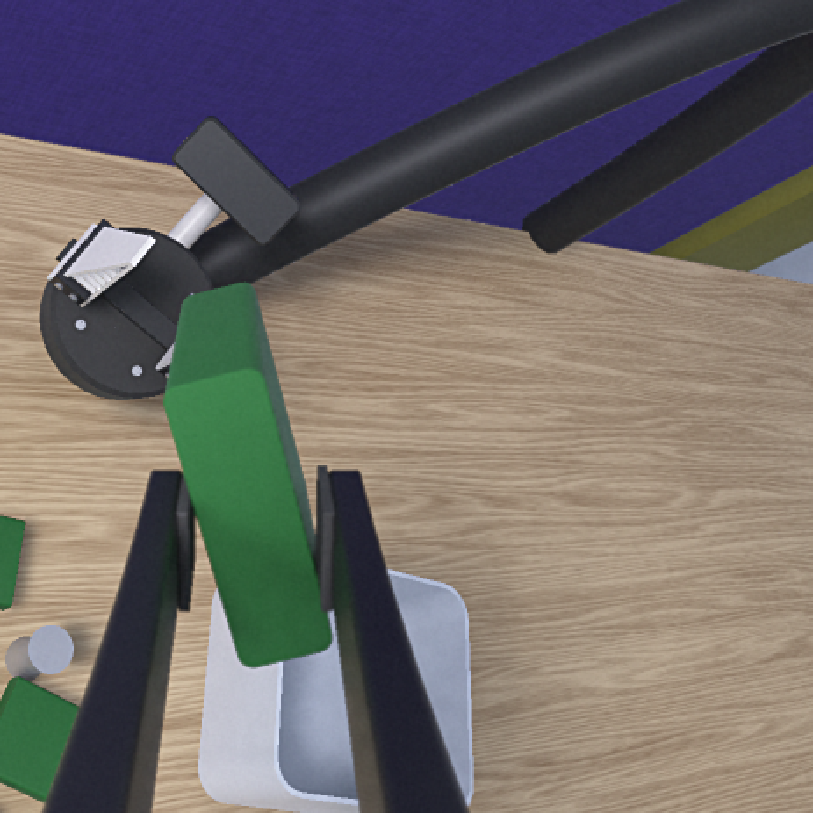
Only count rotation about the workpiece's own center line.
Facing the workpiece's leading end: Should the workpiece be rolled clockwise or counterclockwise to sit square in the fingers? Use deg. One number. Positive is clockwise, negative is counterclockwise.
-14

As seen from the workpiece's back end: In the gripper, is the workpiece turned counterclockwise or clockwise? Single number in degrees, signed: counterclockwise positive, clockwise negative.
14

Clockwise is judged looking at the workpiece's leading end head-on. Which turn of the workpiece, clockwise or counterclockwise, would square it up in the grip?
counterclockwise
